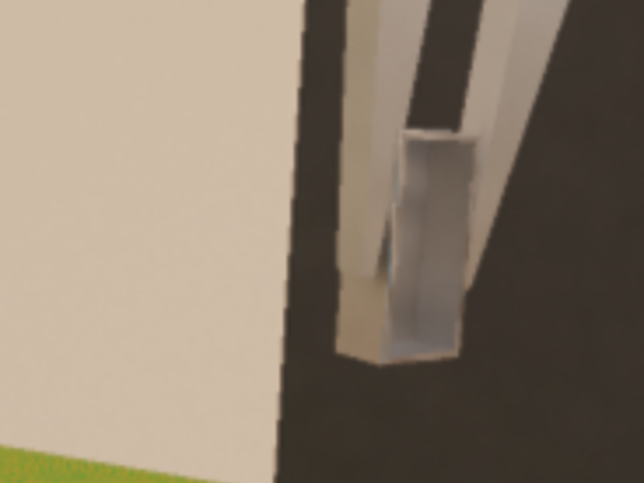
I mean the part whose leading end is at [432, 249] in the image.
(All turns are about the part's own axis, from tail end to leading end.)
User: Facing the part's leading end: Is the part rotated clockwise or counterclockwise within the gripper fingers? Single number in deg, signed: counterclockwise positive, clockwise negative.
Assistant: 8
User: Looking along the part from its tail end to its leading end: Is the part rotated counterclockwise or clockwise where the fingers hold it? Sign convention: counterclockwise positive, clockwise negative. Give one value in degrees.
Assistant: -8
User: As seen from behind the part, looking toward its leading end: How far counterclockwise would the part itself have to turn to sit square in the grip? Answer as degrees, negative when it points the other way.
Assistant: 8
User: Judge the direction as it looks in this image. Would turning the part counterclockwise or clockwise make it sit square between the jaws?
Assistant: Clockwise
